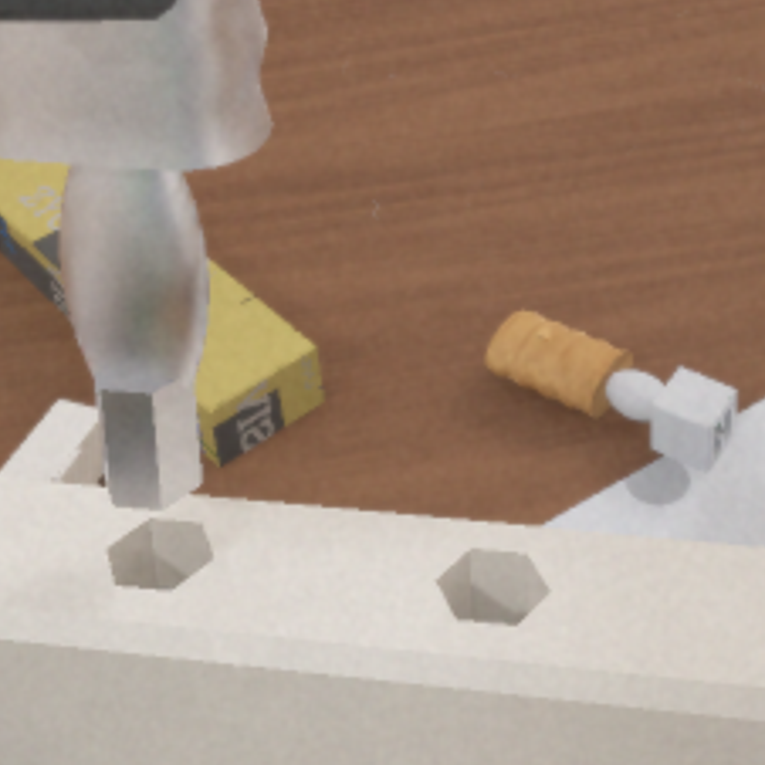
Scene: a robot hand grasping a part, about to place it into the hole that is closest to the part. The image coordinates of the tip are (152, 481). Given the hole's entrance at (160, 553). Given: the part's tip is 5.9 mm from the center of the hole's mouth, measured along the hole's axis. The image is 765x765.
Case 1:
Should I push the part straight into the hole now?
Yes. It's lined up and straight, so push it straight in.
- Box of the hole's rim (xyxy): [107, 518, 213, 590]
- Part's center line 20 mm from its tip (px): (129, 213)
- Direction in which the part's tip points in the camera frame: [0.00, 0.94, 0.34]
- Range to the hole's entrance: 10.7 cm
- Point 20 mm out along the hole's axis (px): (134, 298)
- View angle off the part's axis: 53 degrees
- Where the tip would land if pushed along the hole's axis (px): (160, 553)
